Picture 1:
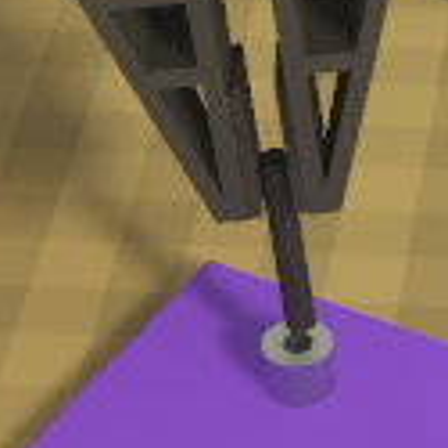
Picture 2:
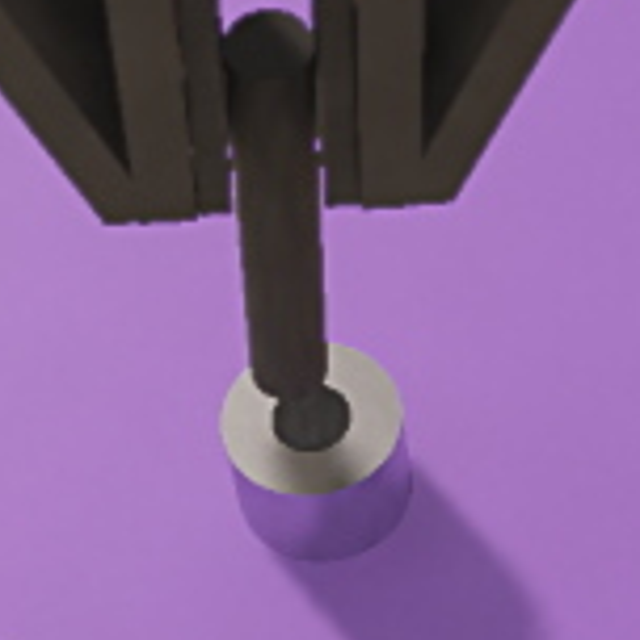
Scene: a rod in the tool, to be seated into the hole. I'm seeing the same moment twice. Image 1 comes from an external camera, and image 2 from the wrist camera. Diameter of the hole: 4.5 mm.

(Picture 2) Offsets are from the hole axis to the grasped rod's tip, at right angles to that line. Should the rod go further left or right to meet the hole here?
right

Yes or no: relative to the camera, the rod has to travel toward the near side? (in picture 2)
Yes

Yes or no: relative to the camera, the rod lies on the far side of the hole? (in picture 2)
Yes

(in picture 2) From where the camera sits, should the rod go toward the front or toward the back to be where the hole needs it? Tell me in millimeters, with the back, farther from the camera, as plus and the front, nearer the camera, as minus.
-0.8 mm

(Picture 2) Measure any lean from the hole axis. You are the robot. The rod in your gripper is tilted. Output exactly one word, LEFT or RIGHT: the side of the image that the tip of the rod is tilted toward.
LEFT

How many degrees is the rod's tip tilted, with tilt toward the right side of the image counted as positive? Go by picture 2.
-4.3°

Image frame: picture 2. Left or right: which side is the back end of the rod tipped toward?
Right
